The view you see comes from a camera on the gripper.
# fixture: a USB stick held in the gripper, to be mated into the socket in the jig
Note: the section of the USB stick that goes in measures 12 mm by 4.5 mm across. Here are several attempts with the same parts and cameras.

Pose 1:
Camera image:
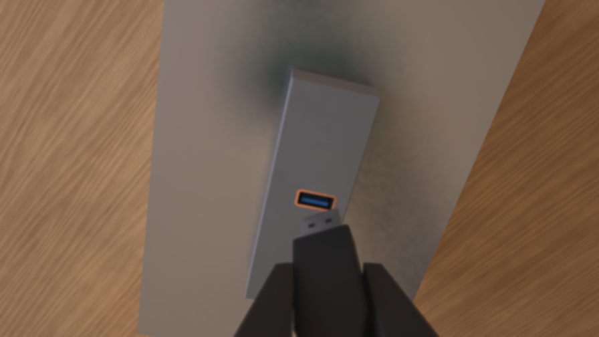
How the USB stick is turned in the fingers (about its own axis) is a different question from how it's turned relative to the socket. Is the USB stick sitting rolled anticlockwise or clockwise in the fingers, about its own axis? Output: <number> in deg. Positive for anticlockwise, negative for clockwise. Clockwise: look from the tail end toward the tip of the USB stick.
19

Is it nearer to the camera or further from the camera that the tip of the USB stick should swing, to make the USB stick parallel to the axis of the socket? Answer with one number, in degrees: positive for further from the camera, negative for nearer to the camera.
2

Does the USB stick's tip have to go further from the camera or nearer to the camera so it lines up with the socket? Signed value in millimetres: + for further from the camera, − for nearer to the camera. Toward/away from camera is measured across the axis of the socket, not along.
5.4
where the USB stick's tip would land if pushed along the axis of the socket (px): x=318, y=187

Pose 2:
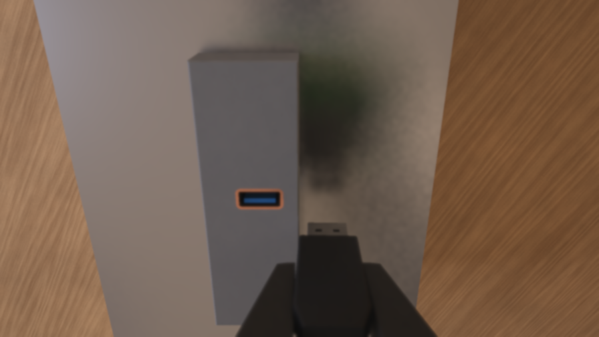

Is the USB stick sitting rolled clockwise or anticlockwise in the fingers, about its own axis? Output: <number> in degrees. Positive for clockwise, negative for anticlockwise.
0

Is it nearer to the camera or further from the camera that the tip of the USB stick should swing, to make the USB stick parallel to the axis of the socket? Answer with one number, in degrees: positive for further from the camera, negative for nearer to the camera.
-6

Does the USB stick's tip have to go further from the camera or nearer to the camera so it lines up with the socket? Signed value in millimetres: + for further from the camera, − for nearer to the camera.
-9.2
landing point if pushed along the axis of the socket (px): x=326, y=227

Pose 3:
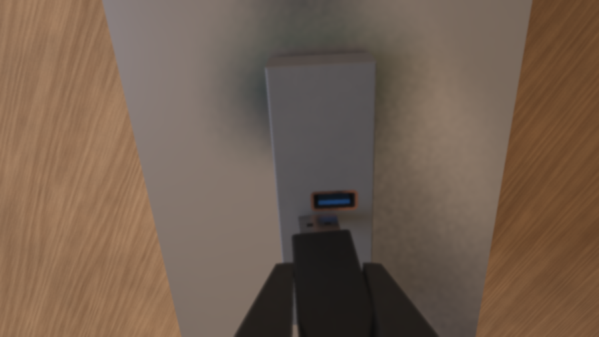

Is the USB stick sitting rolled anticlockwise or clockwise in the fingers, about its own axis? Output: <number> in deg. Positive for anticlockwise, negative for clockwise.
4

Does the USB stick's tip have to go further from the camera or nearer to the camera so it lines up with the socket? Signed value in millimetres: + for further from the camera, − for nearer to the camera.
-5.8
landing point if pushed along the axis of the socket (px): x=317, y=218

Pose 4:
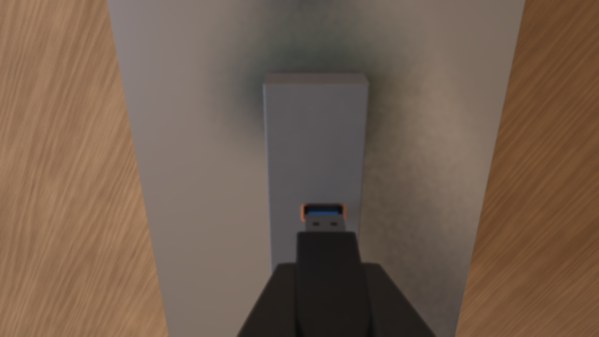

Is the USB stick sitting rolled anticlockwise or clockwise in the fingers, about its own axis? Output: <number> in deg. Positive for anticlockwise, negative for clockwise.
0

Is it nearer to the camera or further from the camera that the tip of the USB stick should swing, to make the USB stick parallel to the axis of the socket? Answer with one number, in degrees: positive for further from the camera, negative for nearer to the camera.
0

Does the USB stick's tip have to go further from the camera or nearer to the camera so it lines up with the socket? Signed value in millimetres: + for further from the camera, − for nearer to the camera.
0.0
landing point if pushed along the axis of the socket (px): x=323, y=212

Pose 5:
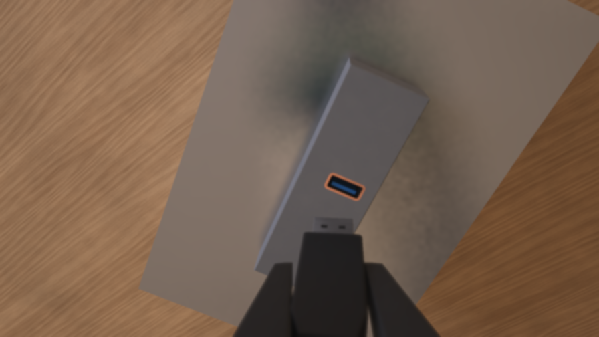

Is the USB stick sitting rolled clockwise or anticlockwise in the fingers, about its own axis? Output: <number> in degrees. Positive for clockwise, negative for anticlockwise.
0

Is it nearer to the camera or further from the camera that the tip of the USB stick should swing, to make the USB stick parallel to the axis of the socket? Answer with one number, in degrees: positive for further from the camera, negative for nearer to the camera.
-1

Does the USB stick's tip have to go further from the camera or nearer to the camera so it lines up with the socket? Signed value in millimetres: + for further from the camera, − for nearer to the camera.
0.3
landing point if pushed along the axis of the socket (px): x=334, y=186
